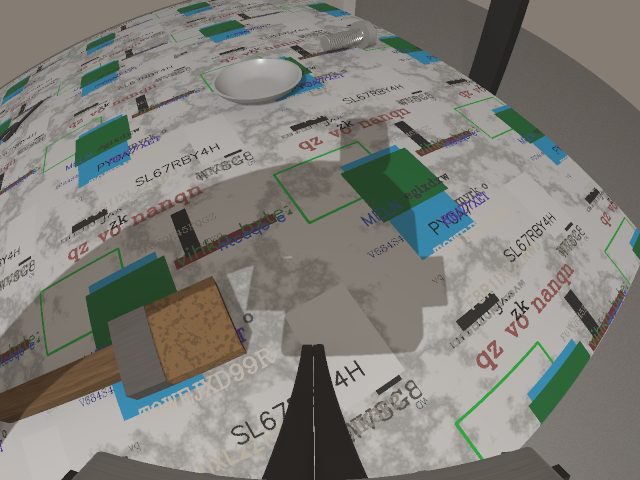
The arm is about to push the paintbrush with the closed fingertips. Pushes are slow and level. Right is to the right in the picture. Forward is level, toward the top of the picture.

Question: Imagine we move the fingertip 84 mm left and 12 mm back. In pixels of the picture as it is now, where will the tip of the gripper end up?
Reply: (159, 363)

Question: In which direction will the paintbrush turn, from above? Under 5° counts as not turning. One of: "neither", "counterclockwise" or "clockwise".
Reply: counterclockwise

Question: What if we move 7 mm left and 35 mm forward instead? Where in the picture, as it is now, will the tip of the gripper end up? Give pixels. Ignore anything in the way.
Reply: (300, 290)

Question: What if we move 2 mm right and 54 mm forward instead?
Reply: (316, 261)

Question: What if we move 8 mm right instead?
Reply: (329, 352)

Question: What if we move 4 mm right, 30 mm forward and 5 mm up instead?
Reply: (320, 296)

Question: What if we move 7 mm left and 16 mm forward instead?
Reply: (300, 323)

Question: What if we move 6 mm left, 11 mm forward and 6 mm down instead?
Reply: (302, 336)
